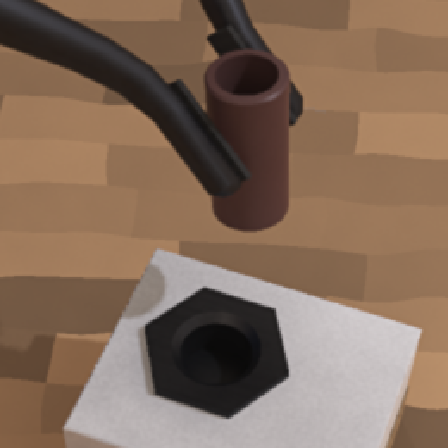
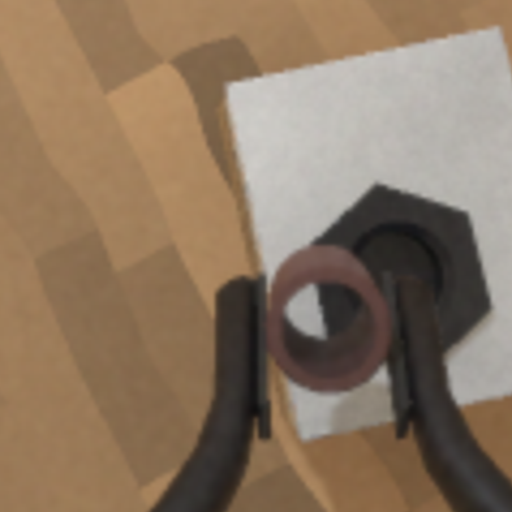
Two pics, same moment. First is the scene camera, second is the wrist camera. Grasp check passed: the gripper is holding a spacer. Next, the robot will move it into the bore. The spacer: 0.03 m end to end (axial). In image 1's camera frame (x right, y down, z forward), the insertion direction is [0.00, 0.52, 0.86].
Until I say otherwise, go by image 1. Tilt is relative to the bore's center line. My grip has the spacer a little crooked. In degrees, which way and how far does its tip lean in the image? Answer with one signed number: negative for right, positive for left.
-3°
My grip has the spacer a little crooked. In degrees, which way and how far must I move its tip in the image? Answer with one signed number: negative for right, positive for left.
3°
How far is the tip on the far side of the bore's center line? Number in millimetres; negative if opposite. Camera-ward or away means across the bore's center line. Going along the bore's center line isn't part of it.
+13.8
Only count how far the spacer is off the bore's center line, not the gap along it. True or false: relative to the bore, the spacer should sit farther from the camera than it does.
False
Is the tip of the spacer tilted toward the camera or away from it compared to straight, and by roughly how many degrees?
Toward the camera, 5°
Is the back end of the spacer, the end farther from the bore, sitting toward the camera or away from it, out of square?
Away from it
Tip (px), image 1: [250, 204]
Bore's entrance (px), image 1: [216, 348]
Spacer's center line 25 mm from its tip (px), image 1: [247, 97]
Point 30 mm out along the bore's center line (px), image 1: [217, 254]
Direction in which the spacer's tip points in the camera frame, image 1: [0.05, 0.59, 0.80]
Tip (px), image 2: [322, 297]
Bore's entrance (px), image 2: [399, 277]
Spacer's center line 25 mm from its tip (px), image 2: [327, 323]
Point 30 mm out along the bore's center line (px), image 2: [429, 281]
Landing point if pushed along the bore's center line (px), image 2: [308, 291]
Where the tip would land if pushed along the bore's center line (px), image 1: [246, 293]
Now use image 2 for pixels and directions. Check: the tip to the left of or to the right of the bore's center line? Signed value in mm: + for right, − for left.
-14.8
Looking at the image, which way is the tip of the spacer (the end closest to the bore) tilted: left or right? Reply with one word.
right
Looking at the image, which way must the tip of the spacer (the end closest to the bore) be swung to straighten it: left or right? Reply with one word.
left
